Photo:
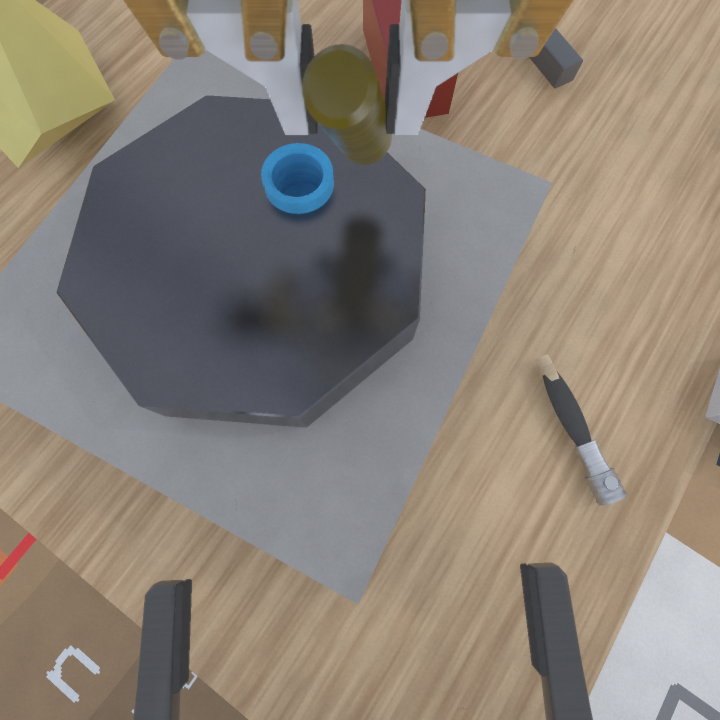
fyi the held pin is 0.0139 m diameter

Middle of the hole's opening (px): (297, 172)
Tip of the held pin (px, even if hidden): (365, 137)
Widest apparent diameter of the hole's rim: 52 px
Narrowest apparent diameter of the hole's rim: 44 px
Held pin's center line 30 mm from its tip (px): (345, 98)
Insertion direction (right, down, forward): [0.00, 0.28, 0.96]
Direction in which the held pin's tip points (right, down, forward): [0.14, -0.22, 0.96]

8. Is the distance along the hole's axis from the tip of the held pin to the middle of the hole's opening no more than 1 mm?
No
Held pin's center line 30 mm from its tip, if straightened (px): (367, 21)
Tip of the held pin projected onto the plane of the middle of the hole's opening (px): (365, 175)

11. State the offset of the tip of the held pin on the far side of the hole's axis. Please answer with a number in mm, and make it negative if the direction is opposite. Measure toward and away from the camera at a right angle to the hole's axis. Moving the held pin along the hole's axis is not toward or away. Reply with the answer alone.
-2.7

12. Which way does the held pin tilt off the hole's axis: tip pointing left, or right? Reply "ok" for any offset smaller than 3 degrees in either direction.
Right

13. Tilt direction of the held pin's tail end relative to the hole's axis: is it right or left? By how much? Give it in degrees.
Left, 11 degrees

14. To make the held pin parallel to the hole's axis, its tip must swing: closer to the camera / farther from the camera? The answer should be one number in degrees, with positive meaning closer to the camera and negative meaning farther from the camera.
28

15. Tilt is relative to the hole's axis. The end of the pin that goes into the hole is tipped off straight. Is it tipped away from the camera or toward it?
away
